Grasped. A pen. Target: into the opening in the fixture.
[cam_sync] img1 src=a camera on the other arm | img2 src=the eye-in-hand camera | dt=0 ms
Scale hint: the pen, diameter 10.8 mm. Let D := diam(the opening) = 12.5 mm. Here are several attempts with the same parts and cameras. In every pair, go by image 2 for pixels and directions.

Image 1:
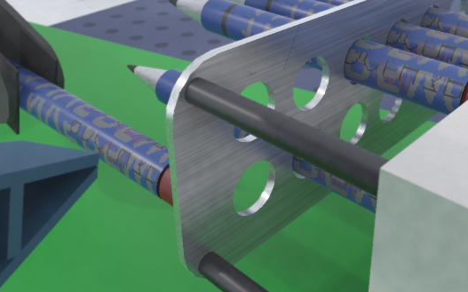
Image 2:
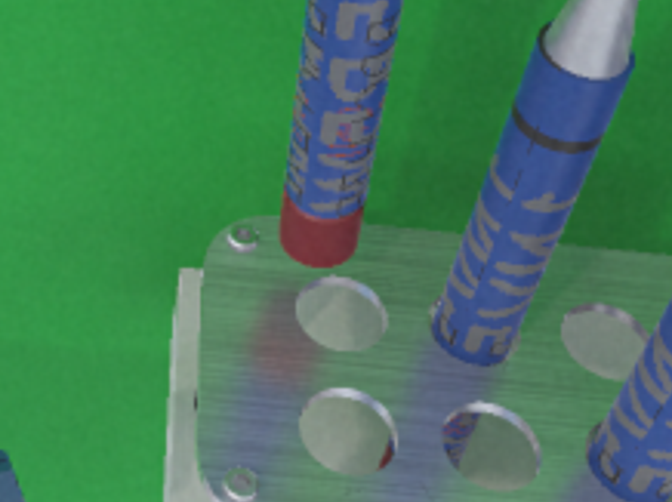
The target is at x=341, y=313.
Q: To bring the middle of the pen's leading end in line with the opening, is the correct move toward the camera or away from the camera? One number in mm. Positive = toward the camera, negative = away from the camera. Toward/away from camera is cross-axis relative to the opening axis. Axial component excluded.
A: 4.5
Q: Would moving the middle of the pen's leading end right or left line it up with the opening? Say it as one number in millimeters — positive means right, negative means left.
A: 5.7
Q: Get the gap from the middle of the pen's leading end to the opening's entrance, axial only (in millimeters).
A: 7.9 mm

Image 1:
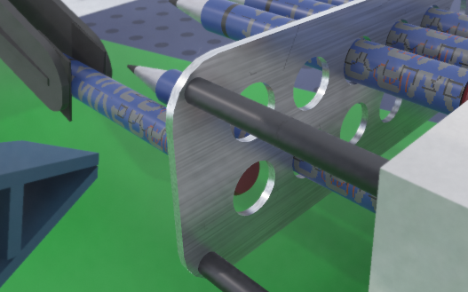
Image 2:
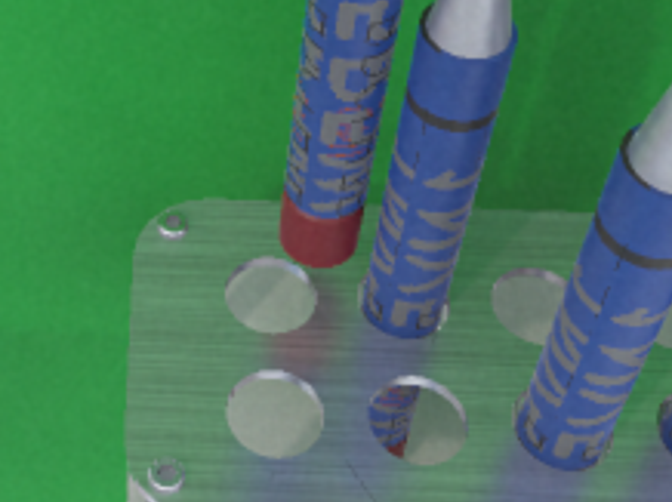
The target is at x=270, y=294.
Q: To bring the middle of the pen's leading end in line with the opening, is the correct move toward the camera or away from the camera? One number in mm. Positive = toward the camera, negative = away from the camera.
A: 5.1
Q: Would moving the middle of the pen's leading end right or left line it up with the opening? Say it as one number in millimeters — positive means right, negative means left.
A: -5.3
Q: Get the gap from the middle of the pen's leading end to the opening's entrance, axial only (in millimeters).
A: 7.1 mm

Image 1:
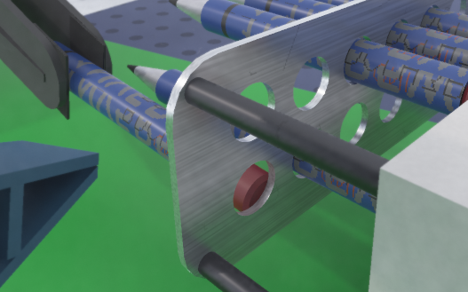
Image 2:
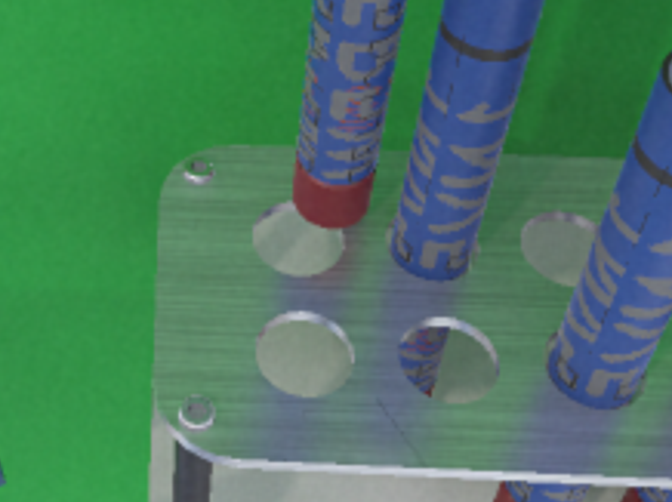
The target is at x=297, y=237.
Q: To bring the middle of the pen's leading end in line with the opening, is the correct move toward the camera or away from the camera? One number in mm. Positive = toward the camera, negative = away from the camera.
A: 7.1
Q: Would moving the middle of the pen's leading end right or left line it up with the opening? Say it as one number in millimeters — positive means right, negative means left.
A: -3.6
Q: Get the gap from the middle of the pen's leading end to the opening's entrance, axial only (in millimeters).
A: 0.6 mm

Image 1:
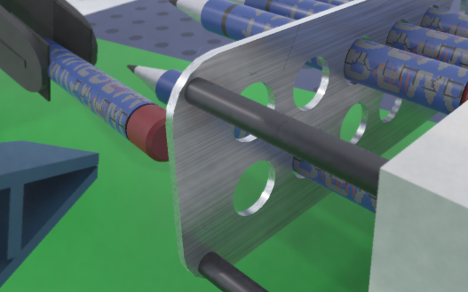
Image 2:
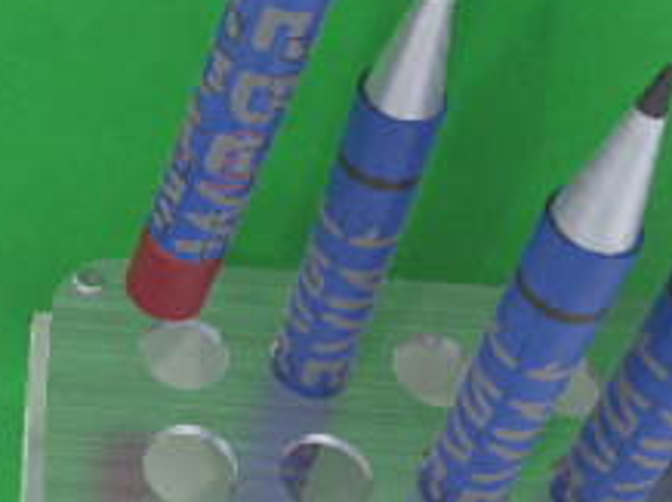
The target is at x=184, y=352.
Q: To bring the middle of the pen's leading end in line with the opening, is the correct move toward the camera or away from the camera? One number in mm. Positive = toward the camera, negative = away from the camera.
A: -6.9
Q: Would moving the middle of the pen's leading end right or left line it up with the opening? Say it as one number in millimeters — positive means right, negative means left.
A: 4.6
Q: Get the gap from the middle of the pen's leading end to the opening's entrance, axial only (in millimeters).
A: 18.9 mm

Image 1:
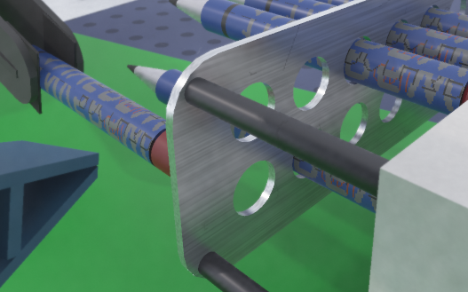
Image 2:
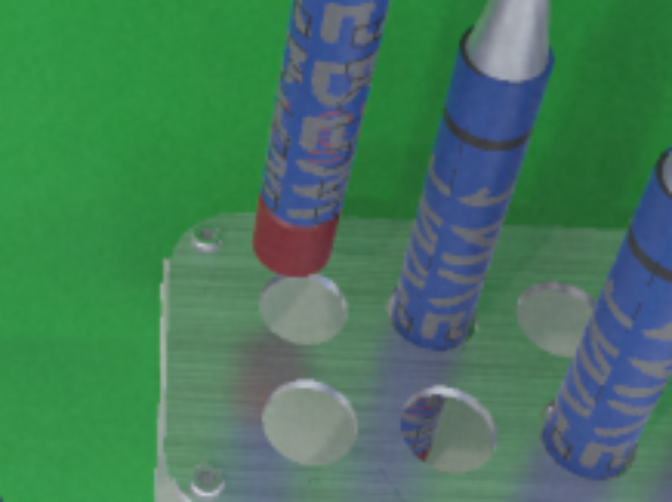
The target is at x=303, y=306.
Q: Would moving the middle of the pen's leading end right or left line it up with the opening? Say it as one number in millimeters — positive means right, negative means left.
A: 2.9
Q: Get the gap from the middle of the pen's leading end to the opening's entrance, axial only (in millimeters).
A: 13.2 mm

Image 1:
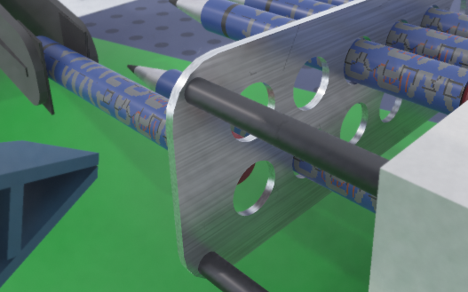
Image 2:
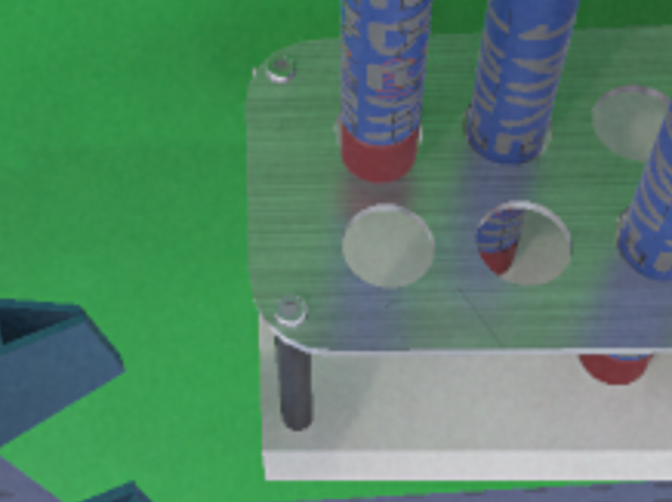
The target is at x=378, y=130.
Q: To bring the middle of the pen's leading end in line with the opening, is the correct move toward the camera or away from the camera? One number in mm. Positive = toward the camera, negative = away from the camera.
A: -4.5
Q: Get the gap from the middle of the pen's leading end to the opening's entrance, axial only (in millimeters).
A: 1.5 mm
